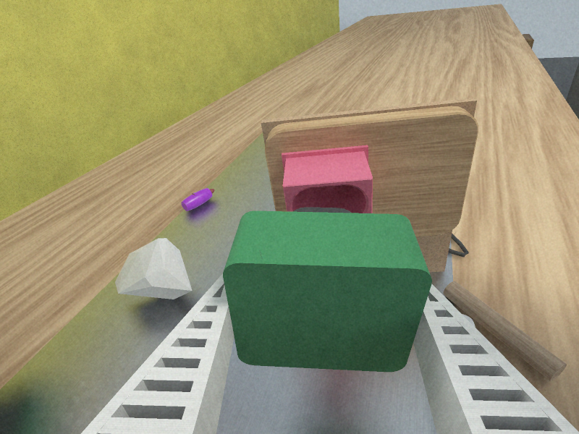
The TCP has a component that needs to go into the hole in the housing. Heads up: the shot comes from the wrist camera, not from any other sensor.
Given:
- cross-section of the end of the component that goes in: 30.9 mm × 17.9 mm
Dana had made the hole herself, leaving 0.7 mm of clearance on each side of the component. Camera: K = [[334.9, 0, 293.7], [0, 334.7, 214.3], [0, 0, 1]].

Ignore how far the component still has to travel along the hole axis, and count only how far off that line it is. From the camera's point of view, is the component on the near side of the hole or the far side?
The far side.
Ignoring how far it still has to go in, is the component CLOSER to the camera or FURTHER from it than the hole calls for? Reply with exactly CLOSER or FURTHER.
FURTHER
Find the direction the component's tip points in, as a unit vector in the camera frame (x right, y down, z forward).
[0.06, -0.57, 0.82]
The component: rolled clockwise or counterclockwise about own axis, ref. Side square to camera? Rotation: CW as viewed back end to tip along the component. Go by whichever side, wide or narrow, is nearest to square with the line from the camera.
clockwise
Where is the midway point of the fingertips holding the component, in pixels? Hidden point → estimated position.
(321, 284)
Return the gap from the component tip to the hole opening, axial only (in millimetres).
8
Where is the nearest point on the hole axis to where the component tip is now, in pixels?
(329, 217)
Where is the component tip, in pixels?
(321, 224)
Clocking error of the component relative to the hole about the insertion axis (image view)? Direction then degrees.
CW 6 deg
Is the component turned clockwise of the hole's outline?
Yes.
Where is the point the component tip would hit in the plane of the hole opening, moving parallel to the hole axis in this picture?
(321, 213)
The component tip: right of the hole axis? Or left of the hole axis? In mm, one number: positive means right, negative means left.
-4
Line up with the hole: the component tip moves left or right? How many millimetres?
4 mm right
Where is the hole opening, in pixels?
(328, 206)
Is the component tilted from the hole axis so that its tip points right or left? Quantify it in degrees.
1° right
